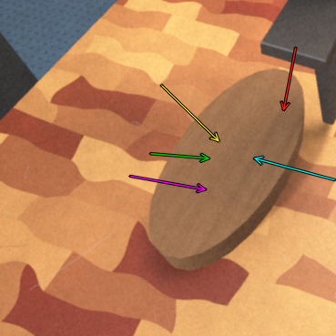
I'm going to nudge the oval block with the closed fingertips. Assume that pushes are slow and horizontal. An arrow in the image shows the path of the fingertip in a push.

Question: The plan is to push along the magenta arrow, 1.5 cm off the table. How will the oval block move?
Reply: It slides, and turns counterclockwise by about 20° (seen from above).

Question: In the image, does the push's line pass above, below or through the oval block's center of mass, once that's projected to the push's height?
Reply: Below it

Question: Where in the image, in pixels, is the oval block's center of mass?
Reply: (236, 158)

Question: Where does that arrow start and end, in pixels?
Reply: From (130, 176) to (204, 189)
